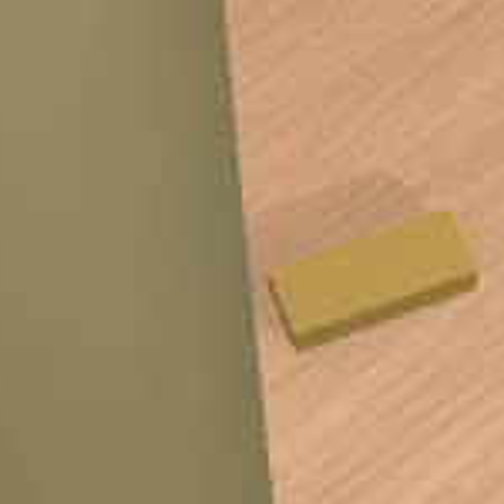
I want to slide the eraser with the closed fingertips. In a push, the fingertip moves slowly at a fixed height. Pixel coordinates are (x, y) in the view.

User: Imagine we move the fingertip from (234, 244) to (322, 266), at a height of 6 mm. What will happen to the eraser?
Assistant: It slides, and turns counterclockwise by about 15° (seen from above).
